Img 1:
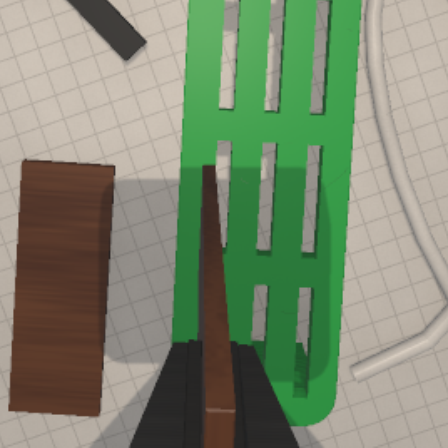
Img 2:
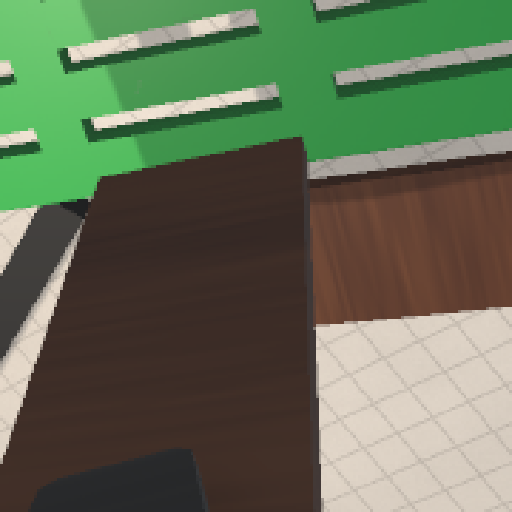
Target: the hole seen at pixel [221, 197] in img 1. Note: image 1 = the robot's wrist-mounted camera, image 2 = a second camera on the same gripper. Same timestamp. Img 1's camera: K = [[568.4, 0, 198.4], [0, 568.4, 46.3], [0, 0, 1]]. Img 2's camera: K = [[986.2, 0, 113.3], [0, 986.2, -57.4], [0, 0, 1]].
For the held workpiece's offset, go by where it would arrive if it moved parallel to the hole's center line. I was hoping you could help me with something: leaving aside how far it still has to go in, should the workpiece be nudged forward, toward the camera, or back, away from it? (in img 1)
forward
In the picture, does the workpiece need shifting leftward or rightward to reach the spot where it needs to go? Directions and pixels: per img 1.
It needs shifting rightward.
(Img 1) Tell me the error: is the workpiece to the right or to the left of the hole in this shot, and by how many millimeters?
To the left, 5 millimeters
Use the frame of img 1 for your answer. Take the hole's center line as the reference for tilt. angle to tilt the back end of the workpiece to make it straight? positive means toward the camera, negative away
+3°
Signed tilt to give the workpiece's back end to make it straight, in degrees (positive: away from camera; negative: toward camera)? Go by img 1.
-3°
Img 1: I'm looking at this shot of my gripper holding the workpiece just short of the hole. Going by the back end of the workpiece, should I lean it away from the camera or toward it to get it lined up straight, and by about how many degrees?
Toward the camera, 3°
